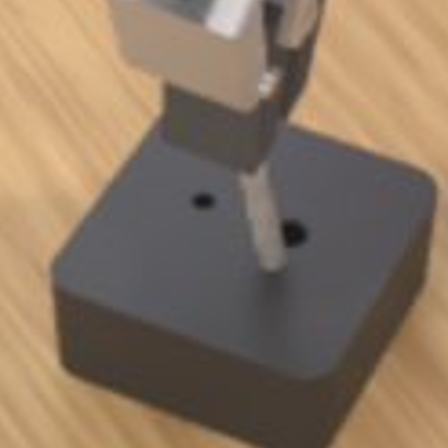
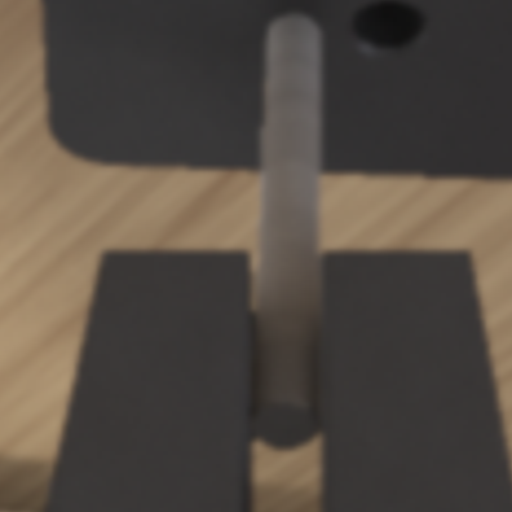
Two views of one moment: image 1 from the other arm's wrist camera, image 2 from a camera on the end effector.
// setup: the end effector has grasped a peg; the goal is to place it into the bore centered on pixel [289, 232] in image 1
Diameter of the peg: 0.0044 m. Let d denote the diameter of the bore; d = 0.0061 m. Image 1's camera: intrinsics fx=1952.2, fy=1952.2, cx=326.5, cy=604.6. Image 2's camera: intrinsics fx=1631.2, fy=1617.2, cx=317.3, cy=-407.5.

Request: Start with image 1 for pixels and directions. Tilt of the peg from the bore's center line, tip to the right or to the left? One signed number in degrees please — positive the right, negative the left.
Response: 12
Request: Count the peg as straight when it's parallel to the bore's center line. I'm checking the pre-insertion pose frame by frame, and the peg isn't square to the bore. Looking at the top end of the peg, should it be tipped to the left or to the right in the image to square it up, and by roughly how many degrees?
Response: To the right, about 12°
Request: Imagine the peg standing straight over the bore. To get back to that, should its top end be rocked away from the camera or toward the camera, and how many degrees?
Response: Toward the camera, 4 degrees.
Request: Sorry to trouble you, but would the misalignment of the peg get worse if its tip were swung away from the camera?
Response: No
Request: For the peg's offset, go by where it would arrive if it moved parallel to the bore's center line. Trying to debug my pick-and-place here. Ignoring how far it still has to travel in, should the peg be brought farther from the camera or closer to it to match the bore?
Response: Farther
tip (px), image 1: [273, 261]
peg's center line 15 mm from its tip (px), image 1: [257, 193]
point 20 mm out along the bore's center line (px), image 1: [293, 145]
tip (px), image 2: [294, 35]
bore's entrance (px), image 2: [388, 29]
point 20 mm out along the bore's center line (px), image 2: [398, 233]
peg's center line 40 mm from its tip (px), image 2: [285, 423]
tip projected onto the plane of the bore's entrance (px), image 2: [294, 30]
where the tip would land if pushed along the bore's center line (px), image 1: [273, 263]
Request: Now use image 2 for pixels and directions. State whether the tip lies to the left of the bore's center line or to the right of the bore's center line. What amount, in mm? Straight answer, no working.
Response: left, 8.0 mm
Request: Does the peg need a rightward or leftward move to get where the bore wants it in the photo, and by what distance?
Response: Rightward, 8.0 mm
